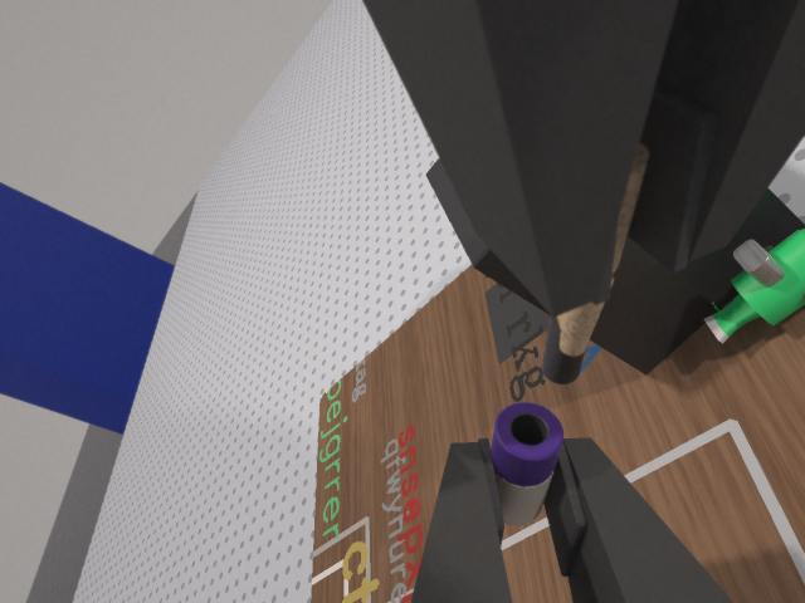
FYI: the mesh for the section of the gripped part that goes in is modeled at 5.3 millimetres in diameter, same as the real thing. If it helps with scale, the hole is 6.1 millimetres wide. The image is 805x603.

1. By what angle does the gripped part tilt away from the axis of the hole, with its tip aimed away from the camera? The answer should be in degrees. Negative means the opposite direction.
+2
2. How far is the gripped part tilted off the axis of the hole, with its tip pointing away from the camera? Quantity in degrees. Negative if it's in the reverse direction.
+2
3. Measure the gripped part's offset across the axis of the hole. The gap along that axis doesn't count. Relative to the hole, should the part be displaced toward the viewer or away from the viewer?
Away from the viewer
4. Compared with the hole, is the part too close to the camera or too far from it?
Too close
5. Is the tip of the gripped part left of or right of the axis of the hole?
Right
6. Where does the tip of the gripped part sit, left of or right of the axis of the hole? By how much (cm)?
0.23 cm right
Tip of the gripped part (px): (560, 370)
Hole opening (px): (529, 429)
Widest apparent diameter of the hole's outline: 37 px
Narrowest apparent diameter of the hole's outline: 30 px
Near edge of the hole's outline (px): (525, 443)
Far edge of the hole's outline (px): (533, 414)
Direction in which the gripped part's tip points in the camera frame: [0.04, 0.69, 0.72]
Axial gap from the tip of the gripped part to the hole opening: 1.98 cm
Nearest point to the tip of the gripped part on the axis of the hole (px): (547, 352)
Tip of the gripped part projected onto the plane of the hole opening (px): (539, 445)
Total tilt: 2°
